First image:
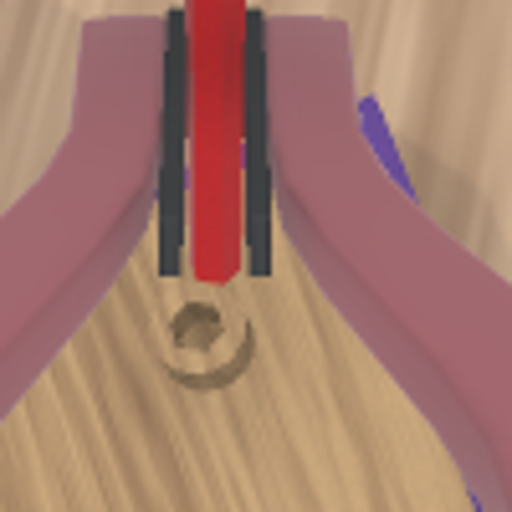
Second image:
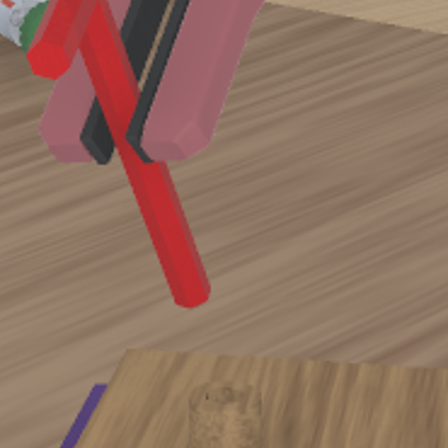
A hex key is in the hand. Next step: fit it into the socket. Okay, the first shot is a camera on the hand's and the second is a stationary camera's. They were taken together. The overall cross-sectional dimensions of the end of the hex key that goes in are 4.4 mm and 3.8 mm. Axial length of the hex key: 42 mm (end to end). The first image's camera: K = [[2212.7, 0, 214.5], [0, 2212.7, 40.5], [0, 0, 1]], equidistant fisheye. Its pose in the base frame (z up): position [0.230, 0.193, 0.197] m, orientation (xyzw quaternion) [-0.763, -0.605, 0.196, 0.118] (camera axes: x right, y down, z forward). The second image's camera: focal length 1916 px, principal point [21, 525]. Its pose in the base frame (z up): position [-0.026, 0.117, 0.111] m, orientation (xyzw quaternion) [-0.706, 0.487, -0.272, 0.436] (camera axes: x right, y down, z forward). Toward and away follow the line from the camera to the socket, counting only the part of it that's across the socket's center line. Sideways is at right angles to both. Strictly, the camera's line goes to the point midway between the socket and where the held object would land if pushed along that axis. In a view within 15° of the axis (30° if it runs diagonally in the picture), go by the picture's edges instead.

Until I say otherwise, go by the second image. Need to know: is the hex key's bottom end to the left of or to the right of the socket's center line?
left

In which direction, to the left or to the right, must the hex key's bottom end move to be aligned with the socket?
right

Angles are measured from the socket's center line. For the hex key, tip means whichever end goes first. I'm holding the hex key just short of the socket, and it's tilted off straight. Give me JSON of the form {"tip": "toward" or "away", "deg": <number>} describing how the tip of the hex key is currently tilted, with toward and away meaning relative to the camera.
{"tip": "away", "deg": 13.7}

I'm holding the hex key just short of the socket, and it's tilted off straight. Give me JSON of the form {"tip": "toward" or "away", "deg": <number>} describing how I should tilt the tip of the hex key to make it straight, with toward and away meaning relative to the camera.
{"tip": "toward", "deg": 13.7}

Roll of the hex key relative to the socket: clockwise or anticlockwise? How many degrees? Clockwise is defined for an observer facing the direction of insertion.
clockwise, 2.2 deg

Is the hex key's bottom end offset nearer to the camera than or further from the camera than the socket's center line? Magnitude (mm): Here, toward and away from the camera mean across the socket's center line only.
further, 0.5 mm

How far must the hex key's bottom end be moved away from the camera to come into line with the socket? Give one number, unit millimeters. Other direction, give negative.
-0.5

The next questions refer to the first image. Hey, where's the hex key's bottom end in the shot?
[214, 267]

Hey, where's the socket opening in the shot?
[197, 326]

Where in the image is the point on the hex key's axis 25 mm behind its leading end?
[214, 50]

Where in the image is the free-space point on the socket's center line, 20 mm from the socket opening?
[154, 249]

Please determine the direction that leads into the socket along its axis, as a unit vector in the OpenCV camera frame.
[0.16, 0.42, 0.90]

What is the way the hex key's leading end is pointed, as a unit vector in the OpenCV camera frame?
[0.00, 0.70, 0.71]

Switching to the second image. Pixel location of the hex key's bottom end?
[194, 298]

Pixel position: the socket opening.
[225, 395]

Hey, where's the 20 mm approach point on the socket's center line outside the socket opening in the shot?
[226, 230]

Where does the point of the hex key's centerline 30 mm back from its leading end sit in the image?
[109, 69]

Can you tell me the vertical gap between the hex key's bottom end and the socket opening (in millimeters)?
11.8 mm

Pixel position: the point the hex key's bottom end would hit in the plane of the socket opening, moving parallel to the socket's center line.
[194, 393]

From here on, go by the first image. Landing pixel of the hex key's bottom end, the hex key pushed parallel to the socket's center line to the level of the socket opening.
[236, 311]

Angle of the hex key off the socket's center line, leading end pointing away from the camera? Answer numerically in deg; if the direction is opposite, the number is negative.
-14.3
